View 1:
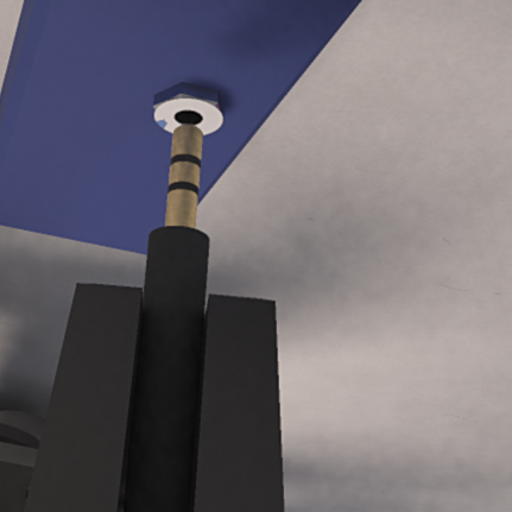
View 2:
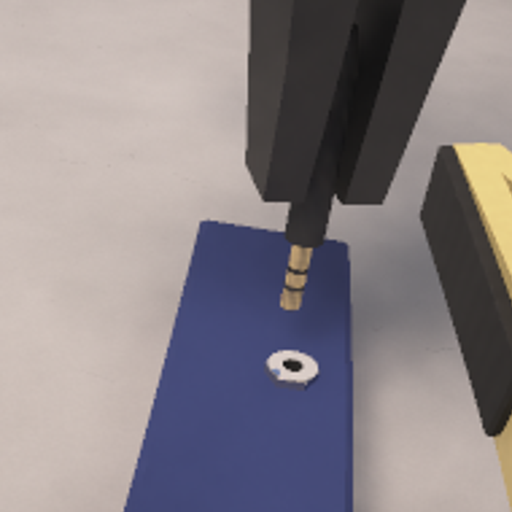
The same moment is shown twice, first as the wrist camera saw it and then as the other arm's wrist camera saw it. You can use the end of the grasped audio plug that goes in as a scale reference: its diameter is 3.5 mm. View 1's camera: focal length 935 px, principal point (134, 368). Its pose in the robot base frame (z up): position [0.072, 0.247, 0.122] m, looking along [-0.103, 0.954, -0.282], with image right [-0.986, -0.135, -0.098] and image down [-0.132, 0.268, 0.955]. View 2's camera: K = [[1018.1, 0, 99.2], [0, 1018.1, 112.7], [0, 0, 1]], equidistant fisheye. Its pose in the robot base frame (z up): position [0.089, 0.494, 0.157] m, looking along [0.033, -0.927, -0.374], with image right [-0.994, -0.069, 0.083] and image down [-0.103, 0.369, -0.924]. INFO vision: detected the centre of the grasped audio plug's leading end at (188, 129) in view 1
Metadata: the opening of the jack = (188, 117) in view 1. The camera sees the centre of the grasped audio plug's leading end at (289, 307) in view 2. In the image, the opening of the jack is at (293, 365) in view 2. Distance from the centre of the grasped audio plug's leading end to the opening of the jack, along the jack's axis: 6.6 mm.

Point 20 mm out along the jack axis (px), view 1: (175, 262)
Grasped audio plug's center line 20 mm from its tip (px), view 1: (175, 288)
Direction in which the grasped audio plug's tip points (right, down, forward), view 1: [0.09, -0.96, 0.28]
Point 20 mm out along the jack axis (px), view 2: (314, 265)
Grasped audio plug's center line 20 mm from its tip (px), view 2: (310, 206)
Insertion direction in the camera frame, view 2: [-0.08, 0.92, 0.37]
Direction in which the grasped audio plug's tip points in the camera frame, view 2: [-0.09, 0.92, 0.37]
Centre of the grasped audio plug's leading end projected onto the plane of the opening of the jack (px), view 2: (283, 338)
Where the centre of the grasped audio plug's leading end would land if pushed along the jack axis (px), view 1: (192, 80)

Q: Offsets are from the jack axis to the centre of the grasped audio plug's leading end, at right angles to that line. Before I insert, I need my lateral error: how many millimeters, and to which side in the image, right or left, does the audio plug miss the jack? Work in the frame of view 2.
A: 2.7 mm, left

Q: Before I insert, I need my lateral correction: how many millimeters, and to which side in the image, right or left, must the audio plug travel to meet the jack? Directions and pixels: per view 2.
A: 2.7 mm, right

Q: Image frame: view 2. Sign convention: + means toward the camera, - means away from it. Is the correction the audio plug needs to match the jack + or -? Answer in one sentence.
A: The correction is +.

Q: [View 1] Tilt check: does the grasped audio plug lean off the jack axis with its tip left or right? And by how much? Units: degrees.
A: 0°
